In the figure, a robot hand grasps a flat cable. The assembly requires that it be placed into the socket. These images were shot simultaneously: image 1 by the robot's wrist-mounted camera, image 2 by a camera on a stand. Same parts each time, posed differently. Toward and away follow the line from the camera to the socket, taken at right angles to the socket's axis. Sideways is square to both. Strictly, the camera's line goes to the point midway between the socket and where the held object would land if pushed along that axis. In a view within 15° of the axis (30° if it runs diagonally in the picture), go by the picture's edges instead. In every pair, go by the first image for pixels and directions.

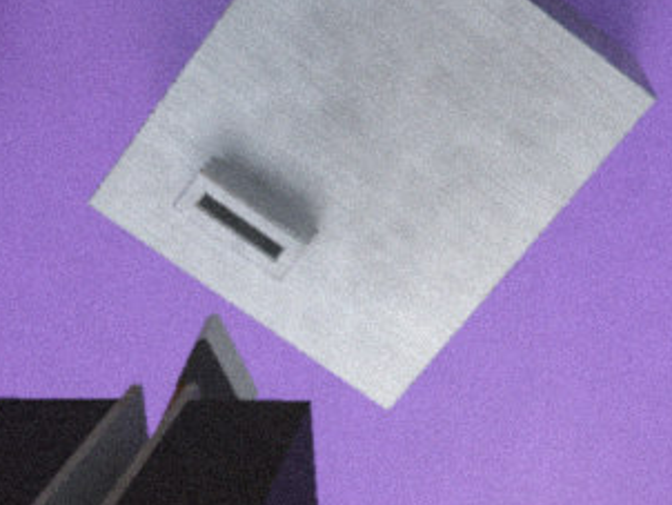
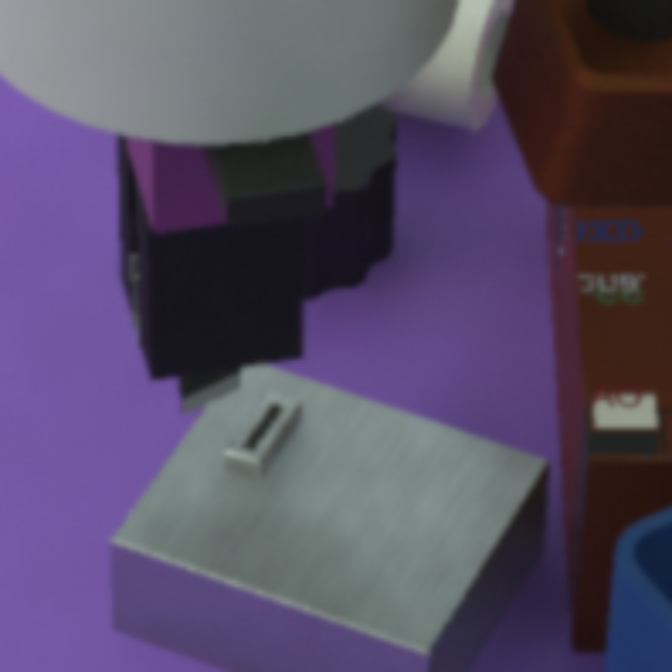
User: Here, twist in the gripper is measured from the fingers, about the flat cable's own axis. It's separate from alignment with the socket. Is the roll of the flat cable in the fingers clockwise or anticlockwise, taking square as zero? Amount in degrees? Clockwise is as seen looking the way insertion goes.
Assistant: anticlockwise, 18 deg
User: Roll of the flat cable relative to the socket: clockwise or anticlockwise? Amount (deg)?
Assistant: clockwise, 34 deg
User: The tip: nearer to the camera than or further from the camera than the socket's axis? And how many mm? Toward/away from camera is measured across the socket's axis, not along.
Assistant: further, 5.3 mm
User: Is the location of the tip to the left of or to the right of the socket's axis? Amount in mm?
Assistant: right, 8.0 mm
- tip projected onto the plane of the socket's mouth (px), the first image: (270, 298)

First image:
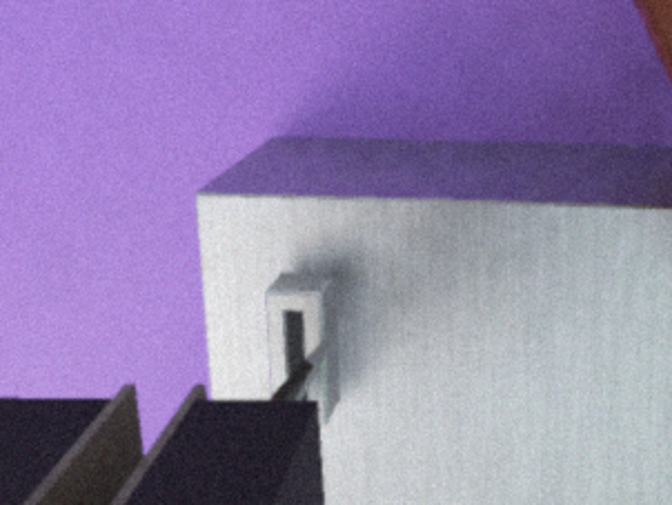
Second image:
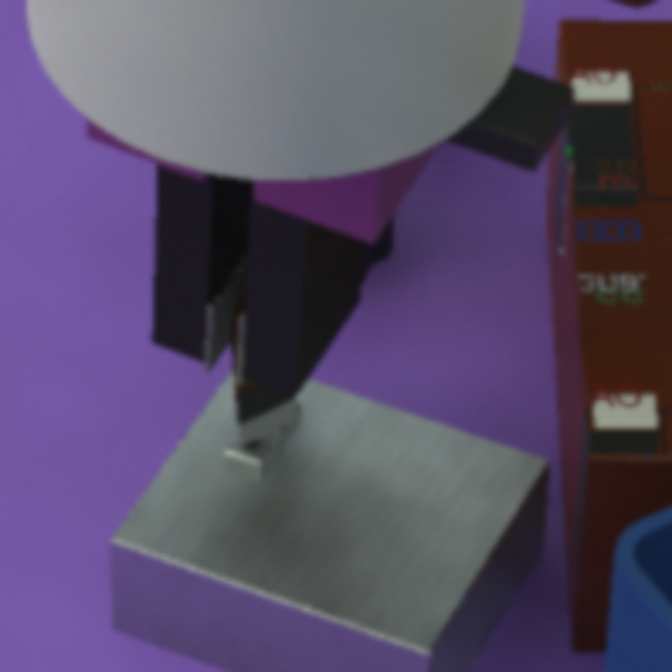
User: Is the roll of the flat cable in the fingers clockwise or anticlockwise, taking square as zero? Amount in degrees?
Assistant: clockwise, 29 deg
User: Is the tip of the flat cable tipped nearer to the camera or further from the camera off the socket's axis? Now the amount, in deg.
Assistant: 0 deg
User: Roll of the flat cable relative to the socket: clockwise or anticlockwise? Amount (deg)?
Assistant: clockwise, 29 deg
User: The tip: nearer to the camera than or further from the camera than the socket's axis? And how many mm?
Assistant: further, 0.6 mm
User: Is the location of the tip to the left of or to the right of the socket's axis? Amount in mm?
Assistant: right, 2.1 mm
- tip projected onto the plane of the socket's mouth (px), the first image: (309, 375)
